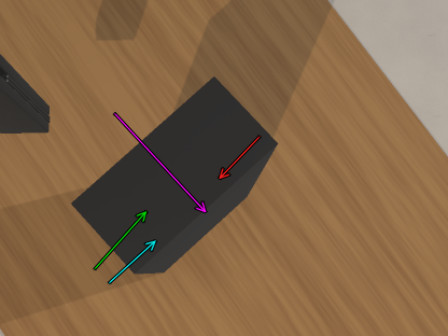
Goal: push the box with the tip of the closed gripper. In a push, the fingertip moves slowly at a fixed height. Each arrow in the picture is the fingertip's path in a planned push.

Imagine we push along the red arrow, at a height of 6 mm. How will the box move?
It slides along with almost no turn.
